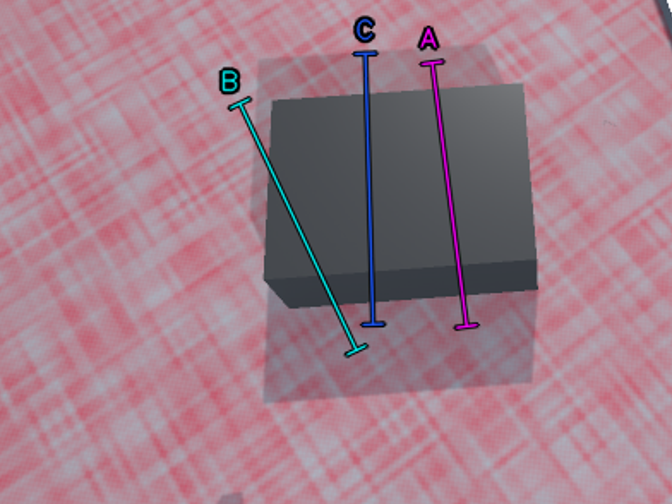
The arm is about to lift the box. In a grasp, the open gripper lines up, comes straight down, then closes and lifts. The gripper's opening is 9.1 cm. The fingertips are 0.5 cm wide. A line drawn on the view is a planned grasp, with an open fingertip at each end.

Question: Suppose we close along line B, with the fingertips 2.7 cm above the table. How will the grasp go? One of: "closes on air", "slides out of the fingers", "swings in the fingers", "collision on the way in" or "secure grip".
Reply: slides out of the fingers
